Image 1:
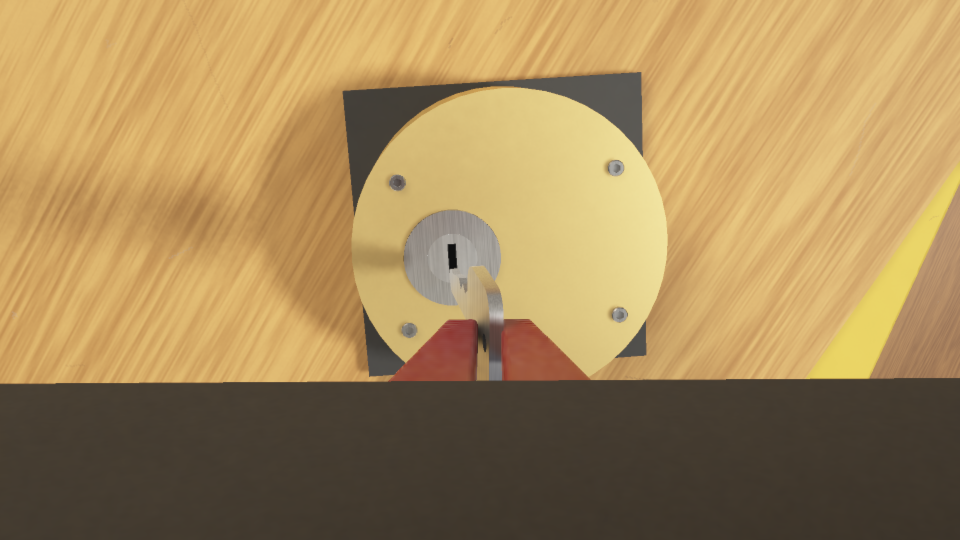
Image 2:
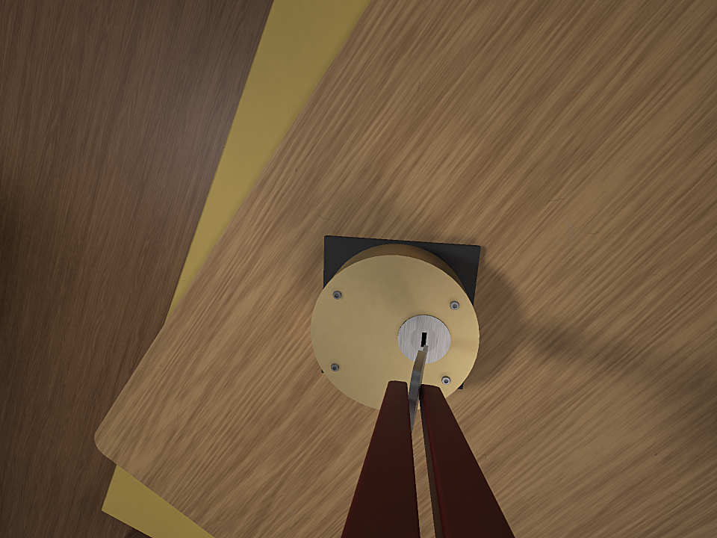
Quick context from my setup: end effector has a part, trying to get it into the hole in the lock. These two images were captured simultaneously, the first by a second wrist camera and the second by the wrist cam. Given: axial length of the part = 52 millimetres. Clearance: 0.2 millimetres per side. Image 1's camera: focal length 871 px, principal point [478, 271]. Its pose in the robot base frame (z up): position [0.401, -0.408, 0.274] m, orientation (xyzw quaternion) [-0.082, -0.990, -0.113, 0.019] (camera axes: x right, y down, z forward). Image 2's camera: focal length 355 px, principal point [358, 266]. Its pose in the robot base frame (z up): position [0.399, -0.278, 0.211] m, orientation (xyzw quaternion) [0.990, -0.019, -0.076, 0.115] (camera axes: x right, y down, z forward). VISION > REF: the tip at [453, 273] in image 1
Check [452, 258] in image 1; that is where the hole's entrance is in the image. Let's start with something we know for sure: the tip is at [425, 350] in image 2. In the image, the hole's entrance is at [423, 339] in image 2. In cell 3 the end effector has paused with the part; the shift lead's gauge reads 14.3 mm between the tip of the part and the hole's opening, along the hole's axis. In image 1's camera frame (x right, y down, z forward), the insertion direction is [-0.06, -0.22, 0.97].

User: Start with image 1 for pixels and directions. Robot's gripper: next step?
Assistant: Swing the part's rear end 8° left and 5° up in the image, pivoting on its tip. Twist it 3° counterclockwise, as seen from its rear end. Move the part 1.0 mm up in the image. Then slide it straight in.
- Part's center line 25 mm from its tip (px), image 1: [471, 306]
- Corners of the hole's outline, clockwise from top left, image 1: [447, 244], [455, 243], [457, 272], [449, 273]
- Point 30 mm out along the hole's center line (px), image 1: [455, 283]
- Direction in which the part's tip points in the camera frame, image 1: [-0.19, -0.30, 0.93]
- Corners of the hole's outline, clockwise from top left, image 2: [422, 332], [426, 332], [425, 347], [420, 346]
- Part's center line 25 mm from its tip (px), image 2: [419, 372]
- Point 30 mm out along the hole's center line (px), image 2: [425, 369]
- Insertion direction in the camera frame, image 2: [0.15, -0.23, 0.96]
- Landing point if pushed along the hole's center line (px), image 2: [424, 338]
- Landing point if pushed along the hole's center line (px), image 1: [451, 262]
